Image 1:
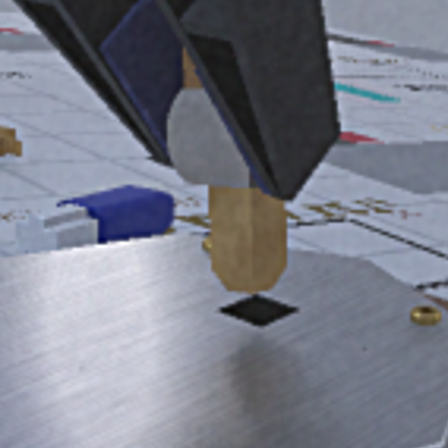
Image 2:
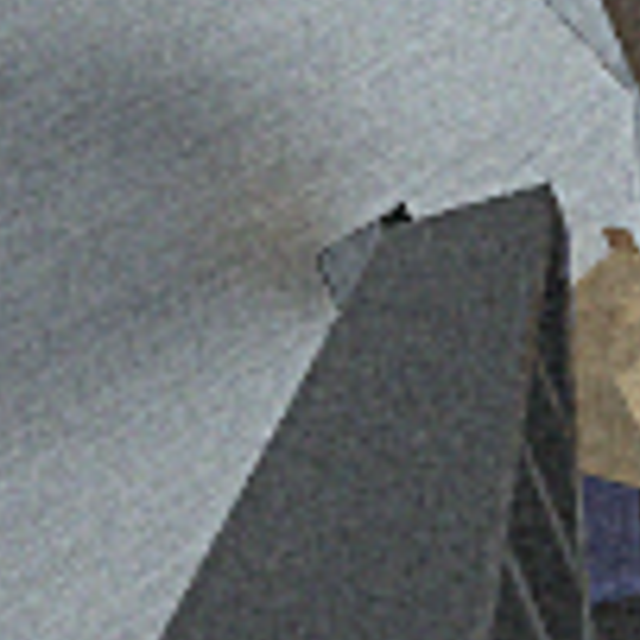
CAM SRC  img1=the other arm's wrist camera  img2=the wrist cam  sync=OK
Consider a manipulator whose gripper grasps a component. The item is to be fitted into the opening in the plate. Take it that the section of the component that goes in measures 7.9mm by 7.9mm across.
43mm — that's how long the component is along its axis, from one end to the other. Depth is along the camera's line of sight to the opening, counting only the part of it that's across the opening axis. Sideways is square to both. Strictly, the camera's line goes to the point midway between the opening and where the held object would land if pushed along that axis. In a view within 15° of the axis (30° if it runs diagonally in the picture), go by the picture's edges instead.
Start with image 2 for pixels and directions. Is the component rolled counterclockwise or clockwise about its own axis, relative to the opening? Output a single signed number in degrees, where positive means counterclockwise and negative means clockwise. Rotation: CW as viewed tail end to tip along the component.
2
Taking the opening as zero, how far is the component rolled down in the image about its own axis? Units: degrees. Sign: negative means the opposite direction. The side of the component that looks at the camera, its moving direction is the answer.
2
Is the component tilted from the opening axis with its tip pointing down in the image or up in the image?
Down
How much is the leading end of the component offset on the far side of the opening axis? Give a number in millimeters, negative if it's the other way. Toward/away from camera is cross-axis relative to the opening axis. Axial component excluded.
-0.7
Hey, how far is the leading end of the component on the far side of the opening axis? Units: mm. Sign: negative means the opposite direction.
-0.7
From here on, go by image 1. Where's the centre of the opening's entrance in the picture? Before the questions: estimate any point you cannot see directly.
(258, 310)
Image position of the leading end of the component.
(249, 290)
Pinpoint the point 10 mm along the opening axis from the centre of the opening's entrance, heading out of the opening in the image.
(258, 248)
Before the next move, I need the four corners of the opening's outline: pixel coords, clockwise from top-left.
(218, 310), (256, 294), (298, 309), (260, 326)
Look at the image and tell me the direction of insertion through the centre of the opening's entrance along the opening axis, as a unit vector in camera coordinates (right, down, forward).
[-0.05, 0.86, 0.51]
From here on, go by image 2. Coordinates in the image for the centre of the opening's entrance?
(378, 272)
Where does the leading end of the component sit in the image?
(378, 318)
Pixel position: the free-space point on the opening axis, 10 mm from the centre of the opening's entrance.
(437, 306)
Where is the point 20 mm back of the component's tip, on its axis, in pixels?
(515, 343)
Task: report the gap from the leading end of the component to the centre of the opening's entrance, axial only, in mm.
4.6
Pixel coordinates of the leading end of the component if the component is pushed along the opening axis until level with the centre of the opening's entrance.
(352, 302)
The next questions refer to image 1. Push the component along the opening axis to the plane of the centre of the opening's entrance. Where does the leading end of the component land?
(249, 318)
